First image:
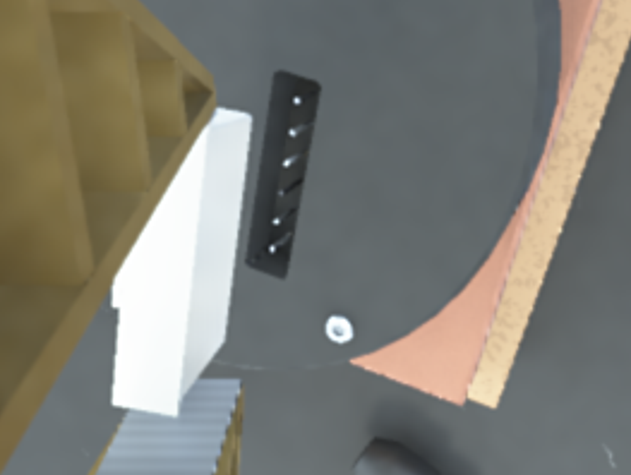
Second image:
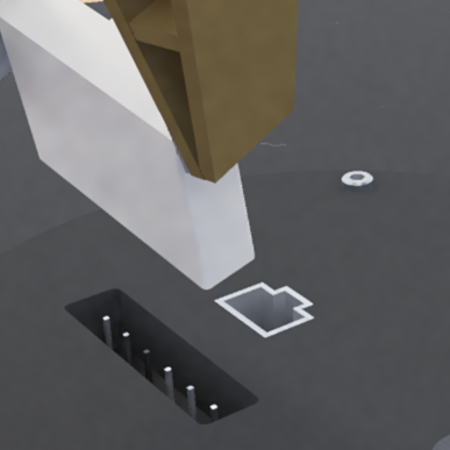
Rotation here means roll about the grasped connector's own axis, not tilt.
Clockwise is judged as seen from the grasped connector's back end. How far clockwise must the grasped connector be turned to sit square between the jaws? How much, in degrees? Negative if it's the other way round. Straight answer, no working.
-10
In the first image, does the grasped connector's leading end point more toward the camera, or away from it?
Away
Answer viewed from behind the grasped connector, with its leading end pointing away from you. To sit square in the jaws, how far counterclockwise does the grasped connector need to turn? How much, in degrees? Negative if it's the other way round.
10
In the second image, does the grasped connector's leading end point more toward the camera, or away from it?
Away
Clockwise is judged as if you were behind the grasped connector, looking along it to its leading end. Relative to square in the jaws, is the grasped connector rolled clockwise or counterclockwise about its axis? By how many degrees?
10° clockwise
